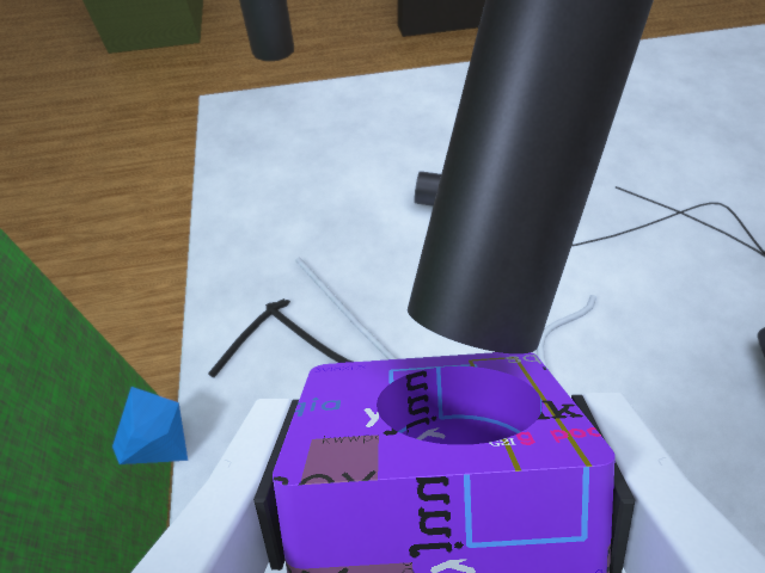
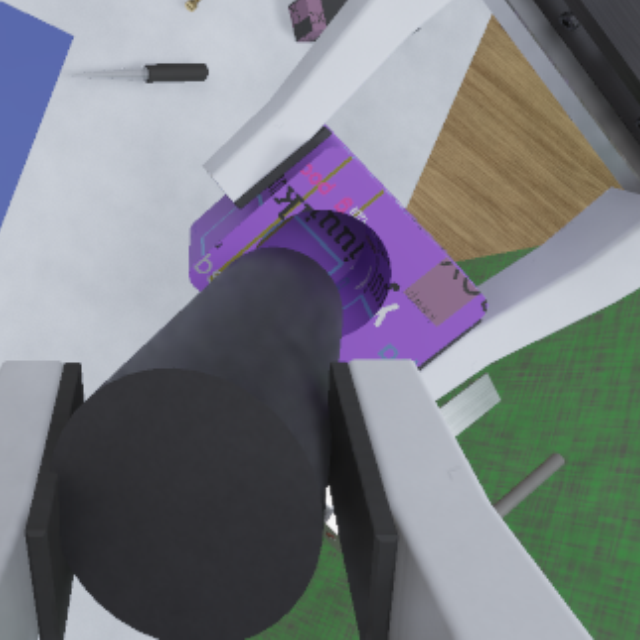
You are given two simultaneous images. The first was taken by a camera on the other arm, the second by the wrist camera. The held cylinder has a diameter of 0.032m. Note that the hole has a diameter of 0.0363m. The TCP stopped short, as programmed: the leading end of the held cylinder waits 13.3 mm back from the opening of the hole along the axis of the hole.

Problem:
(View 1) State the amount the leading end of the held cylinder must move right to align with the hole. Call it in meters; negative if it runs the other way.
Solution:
-0.0039
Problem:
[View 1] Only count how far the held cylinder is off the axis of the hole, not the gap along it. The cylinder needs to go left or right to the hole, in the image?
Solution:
Left
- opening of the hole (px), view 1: [457, 399]
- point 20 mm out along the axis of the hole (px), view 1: [453, 314]
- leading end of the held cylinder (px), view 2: [275, 311]
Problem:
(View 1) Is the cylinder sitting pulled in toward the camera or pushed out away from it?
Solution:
Pushed out away from the camera, 12.3 mm.
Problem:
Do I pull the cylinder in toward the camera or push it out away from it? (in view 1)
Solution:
Pull it in toward the camera, 12.3 mm.
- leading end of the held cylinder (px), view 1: [471, 324]
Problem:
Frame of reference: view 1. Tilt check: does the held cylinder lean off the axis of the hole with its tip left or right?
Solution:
left
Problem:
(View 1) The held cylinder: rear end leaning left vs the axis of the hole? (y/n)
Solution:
no
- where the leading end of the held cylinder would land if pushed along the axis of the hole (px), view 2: [270, 289]
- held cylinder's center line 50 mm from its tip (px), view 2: [248, 367]
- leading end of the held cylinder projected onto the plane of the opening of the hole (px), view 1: [473, 375]
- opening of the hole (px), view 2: [319, 276]
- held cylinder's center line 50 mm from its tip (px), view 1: [534, 110]
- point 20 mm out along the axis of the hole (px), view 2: [332, 309]
